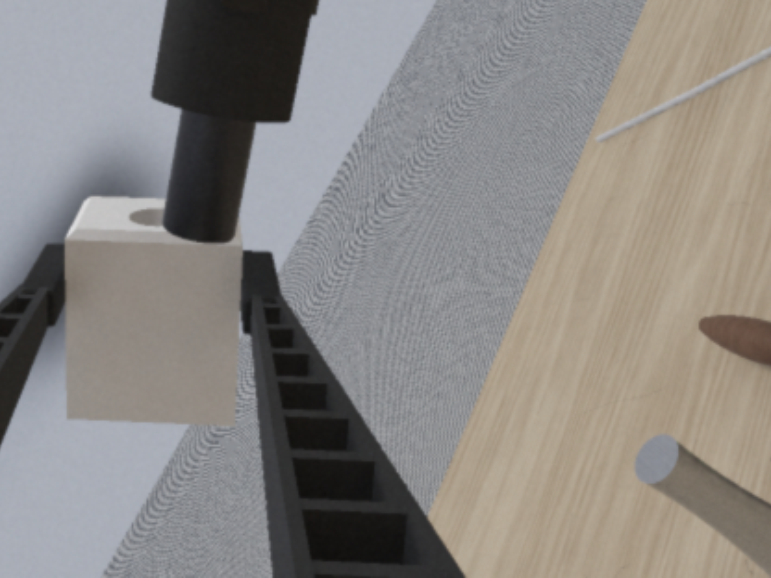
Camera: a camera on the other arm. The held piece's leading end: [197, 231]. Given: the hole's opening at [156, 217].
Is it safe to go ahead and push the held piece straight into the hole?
Not yet. Tilt the held piece's rear end 8° left and 2° toward the camera, pivoting on its tip. Move the held piece 6.8 mm left and 50.9 mm away from the camera. Then push it straight in.
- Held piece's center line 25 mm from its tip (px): [230, 50]
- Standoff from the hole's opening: 15.1 mm
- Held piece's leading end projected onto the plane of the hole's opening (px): [194, 333]
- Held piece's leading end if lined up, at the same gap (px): [158, 144]
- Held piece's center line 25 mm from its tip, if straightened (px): [203, 48]
